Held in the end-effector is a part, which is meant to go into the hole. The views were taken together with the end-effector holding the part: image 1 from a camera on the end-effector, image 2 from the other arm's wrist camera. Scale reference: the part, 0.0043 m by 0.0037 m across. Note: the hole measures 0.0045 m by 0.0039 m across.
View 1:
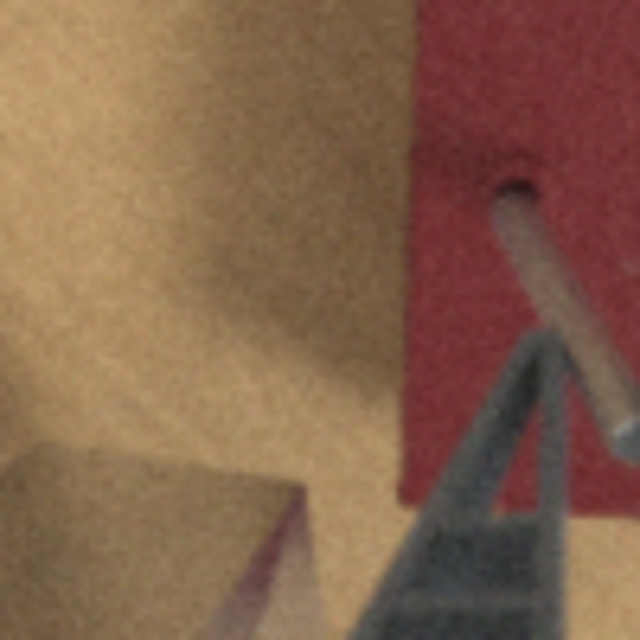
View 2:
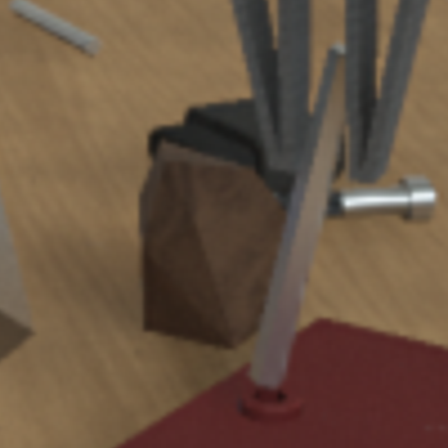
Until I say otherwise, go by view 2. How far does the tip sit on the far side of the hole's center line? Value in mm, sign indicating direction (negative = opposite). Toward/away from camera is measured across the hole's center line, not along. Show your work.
View 2: tip at (264, 380), hole at (269, 396)
View 1: tip at (512, 211), hole at (517, 198)
Let g be the gap along the axis, d the offset away from view 2's camera, and s the offset to the right in view 2
s ≈ -0.6 mm
In view 2 it looks 1.9 mm out along the axis: 0.92 g + 0.38 d = 1.9
In view 1 it looks 1.2 mm out along the axis: 0.38 g - 0.82 d - 0.44 s = 1.2
Solving: g = 2.1 mm, d = -0.2 mm
Answer: -0.2
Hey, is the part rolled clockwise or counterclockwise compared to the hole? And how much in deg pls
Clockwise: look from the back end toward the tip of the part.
Unclear from this view: somewhere between 9 degrees clockwise and 25 degrees counterclockwise. I'd look again from closer, or from another side.
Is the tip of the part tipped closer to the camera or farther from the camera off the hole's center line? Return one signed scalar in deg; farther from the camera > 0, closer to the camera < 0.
6
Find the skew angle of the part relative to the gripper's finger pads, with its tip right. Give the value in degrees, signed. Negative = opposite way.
-13
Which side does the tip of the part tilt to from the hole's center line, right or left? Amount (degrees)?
left, 12 degrees
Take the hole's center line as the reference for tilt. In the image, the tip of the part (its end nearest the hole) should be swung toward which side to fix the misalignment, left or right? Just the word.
right
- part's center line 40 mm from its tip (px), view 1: (624, 416)
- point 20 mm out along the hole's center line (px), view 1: (513, 289)
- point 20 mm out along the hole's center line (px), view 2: (271, 239)
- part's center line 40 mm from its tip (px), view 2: (338, 82)
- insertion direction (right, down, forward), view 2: [0.01, 0.99, 0.13]
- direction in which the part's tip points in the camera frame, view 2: [-0.17, 0.95, 0.27]
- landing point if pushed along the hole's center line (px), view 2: (264, 396)
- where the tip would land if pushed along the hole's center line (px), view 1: (512, 202)
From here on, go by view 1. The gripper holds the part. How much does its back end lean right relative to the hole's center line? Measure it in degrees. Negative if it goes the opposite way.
13
